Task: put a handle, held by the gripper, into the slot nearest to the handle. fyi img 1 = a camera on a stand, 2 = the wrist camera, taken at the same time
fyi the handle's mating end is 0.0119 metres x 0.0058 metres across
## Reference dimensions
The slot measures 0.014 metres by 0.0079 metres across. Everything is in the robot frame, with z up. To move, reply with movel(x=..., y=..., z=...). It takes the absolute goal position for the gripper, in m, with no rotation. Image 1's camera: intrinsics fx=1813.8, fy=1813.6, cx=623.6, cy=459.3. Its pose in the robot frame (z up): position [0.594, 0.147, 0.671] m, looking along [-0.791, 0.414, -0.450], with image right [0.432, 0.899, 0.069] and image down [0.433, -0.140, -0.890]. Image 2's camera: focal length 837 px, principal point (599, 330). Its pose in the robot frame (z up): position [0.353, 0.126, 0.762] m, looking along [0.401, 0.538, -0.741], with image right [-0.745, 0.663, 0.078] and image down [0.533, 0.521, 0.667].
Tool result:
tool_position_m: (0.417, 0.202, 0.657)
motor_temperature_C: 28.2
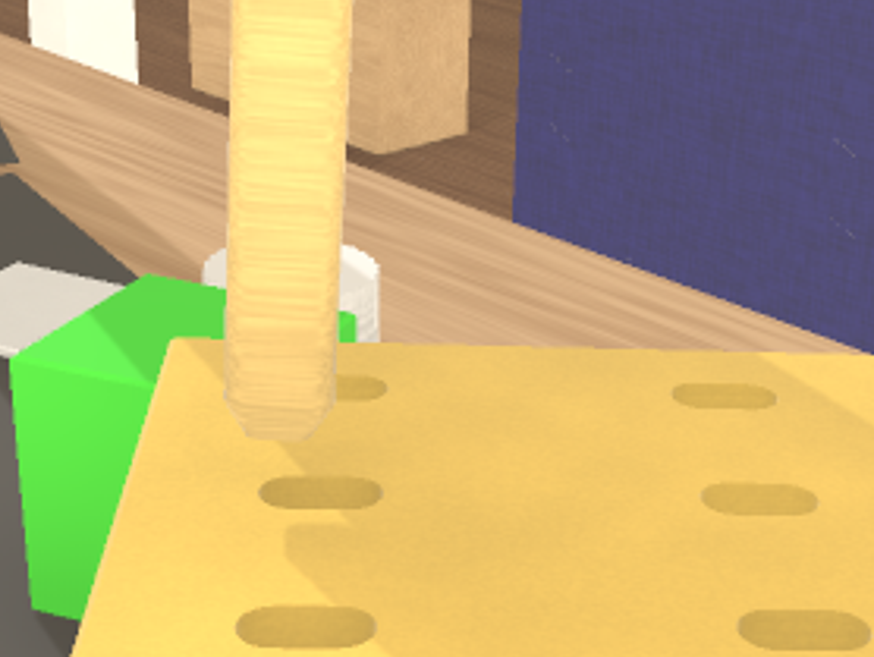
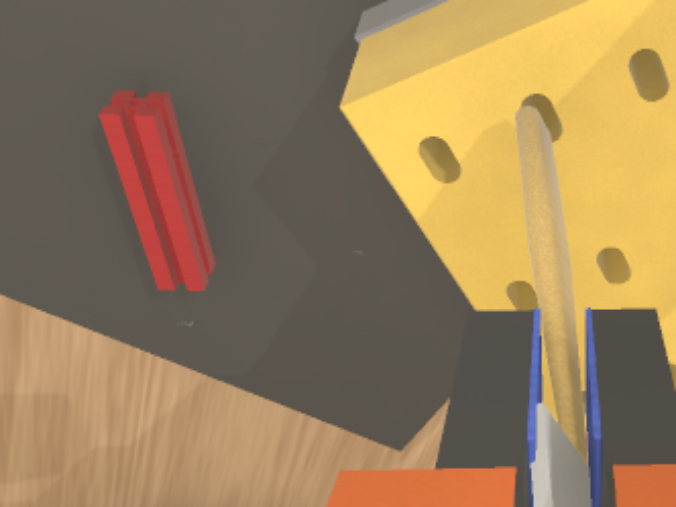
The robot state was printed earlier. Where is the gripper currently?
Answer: (0.417, 0.202, 0.657)
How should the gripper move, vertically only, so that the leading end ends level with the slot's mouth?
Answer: movel(x=0.417, y=0.202, z=0.649)
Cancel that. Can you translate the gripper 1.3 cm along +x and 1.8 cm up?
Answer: movel(x=0.430, y=0.202, z=0.675)
